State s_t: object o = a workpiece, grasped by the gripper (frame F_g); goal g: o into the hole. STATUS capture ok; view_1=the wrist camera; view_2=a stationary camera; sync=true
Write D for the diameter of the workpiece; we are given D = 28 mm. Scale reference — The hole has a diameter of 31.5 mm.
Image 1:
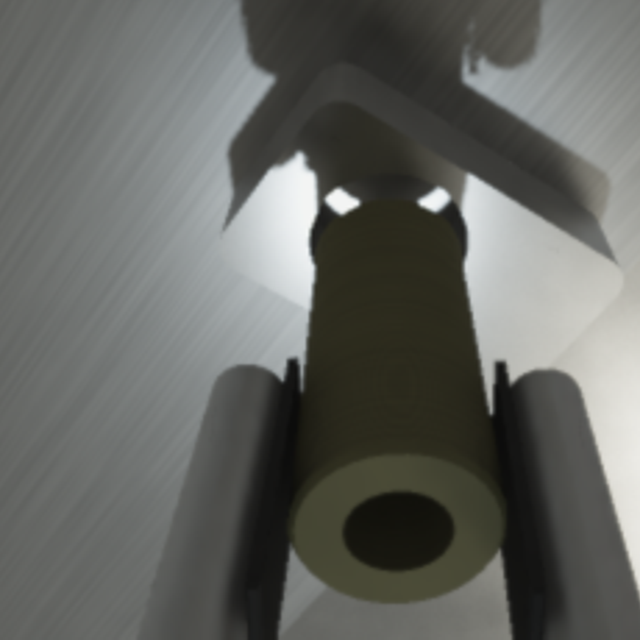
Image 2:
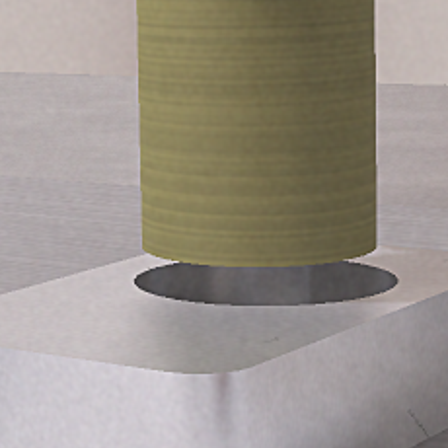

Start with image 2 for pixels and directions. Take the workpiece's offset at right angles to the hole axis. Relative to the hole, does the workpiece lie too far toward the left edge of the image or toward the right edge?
It lies too far toward the left edge.
